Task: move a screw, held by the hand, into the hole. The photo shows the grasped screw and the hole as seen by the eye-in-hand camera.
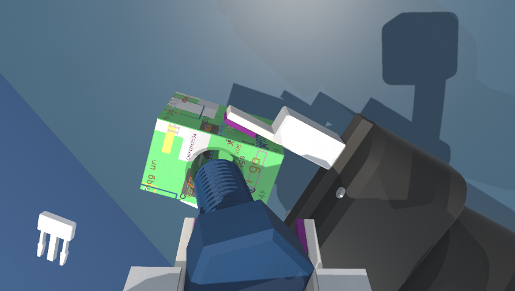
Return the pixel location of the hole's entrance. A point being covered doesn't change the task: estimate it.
(214, 174)
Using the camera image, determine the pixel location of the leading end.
(218, 180)
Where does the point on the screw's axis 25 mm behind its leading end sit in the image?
(227, 210)
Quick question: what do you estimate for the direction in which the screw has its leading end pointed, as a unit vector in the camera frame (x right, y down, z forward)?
[-0.21, -0.35, 0.91]
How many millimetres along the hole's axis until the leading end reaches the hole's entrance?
8.2 mm
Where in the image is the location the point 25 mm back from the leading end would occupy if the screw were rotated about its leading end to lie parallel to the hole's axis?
(213, 211)
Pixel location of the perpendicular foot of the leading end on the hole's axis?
(212, 182)
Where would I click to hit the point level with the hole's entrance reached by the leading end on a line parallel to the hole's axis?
(220, 172)
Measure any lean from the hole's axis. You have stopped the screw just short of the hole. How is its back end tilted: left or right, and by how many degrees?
Right, 11°
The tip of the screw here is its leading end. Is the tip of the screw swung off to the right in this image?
No.
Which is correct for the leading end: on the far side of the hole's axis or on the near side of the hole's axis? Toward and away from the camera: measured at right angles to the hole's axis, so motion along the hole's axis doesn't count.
near side
